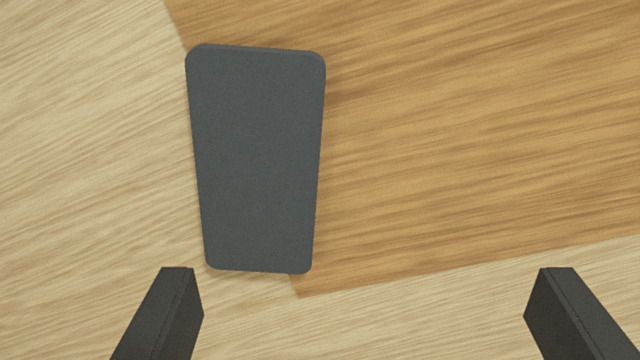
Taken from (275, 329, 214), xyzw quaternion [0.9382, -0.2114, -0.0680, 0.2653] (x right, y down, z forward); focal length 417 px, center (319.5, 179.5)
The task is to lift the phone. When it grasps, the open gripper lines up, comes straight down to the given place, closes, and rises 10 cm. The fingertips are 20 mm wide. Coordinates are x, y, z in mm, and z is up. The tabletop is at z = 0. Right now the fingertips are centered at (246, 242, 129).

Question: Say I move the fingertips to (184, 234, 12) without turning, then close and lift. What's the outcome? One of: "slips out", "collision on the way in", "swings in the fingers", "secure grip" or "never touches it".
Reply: never touches it

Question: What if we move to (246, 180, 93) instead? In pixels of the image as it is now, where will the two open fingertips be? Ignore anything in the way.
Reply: (302, 322) and (524, 322)

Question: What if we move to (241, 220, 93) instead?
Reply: (244, 264) and (489, 264)
